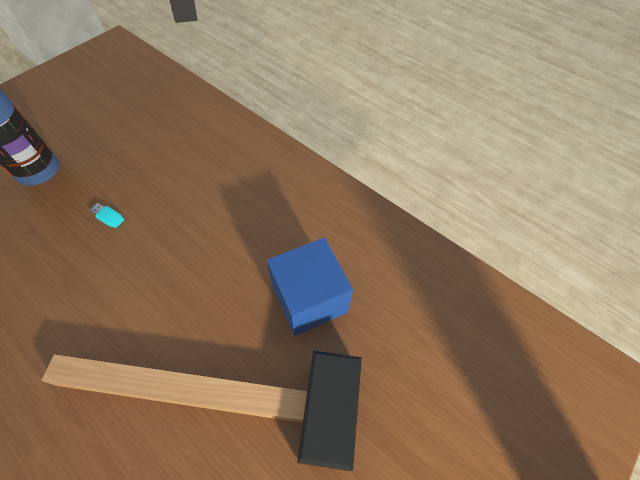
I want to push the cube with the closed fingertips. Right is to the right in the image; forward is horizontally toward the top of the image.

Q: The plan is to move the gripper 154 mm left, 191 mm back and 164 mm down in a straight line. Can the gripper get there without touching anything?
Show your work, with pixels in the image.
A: Path of the gripper's tip: (185, 17) to (10, 346)
Height above the table: 206 mm to 43 mm
Nothing is in the way.
Answer: Yes
